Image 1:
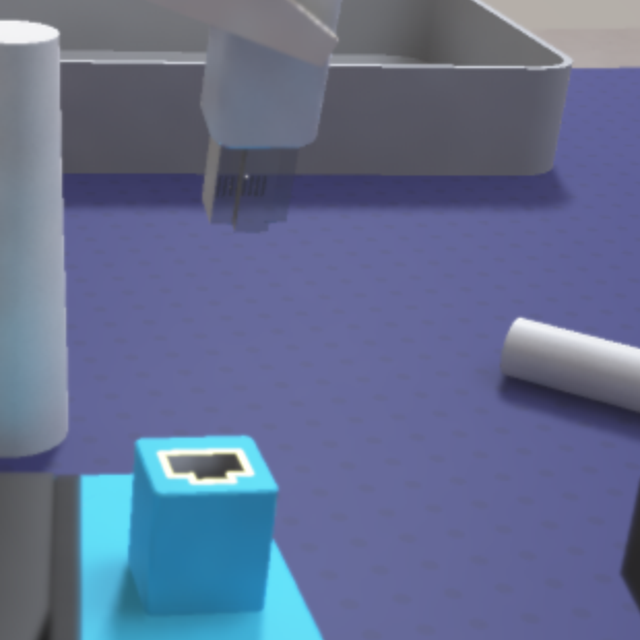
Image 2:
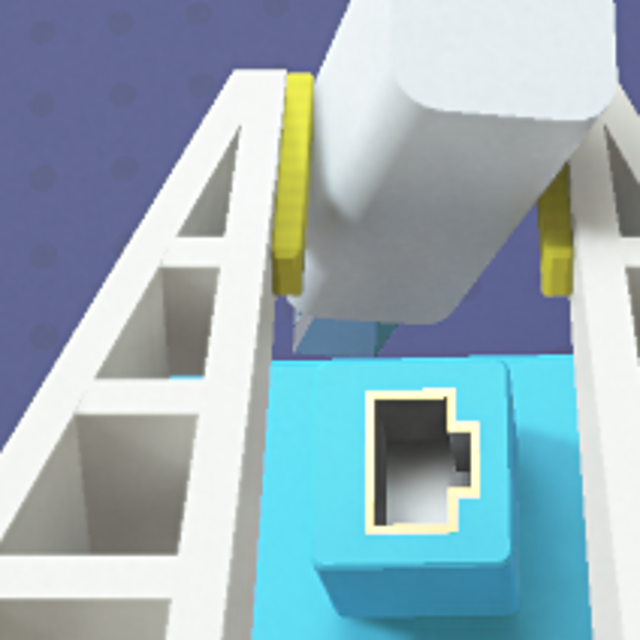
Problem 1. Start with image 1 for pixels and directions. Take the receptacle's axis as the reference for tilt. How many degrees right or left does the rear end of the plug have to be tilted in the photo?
3° left.
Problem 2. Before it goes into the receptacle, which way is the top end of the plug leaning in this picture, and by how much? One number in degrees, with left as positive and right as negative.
-3°
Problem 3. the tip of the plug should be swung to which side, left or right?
right
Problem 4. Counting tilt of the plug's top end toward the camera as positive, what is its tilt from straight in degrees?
16°
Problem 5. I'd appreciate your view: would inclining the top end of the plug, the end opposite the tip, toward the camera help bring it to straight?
No
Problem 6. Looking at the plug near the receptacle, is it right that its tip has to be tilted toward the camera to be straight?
Yes
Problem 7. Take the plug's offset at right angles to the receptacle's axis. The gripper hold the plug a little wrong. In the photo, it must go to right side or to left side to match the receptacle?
Left side
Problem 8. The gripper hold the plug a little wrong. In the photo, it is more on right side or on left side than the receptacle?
Right side
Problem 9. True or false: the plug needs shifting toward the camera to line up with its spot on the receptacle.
True
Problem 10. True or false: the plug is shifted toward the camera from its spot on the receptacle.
False
